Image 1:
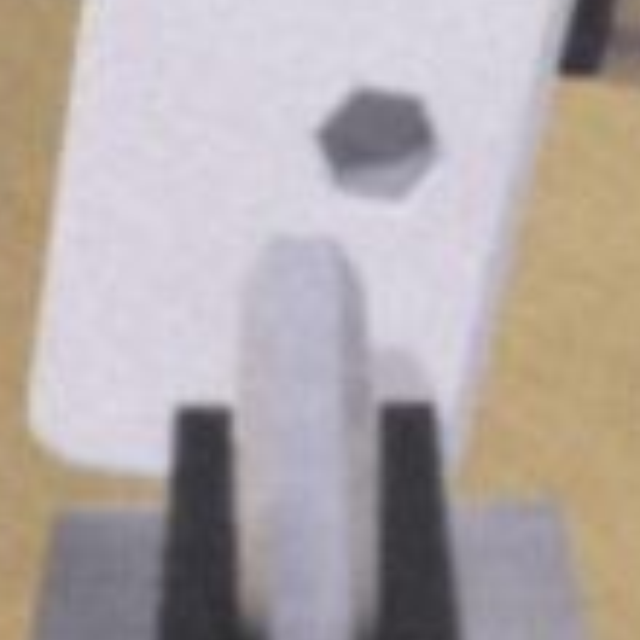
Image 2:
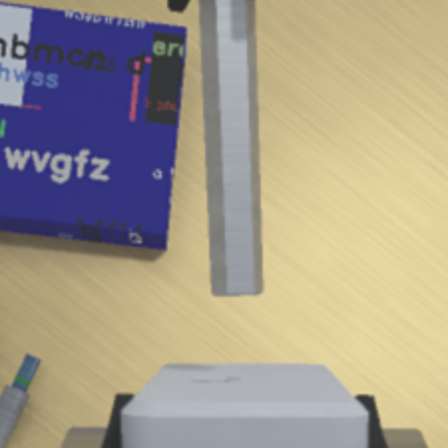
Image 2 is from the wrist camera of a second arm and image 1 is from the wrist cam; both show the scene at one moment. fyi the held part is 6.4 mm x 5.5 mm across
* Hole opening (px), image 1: (379, 151)
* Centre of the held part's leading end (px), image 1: (302, 282)
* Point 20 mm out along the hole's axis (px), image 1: (375, 315)
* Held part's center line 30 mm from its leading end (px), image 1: (307, 589)
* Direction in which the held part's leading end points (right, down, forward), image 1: [-0.02, -0.60, 0.80]
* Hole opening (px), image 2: (210, 379)
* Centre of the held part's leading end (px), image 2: (237, 295)
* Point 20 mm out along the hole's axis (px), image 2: (209, 201)
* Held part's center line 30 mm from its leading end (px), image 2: (227, 20)
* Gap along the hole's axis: 9.6 mm
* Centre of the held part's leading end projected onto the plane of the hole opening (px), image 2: (237, 376)
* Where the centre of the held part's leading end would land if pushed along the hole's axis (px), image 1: (307, 207)

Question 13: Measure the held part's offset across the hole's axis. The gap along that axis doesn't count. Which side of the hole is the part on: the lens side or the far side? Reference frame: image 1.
the far side

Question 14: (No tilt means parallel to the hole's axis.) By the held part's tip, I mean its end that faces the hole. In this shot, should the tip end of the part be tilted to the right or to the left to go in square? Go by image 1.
It should be tilted to the right.

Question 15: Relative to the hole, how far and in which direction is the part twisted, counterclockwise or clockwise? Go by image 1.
It's twisted 9° counterclockwise.

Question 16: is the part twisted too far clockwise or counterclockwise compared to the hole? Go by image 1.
counterclockwise

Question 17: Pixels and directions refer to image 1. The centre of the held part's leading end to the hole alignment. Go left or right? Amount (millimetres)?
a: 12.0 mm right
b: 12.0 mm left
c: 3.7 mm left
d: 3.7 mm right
d

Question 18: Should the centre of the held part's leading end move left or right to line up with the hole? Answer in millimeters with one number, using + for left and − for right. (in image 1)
-3.7
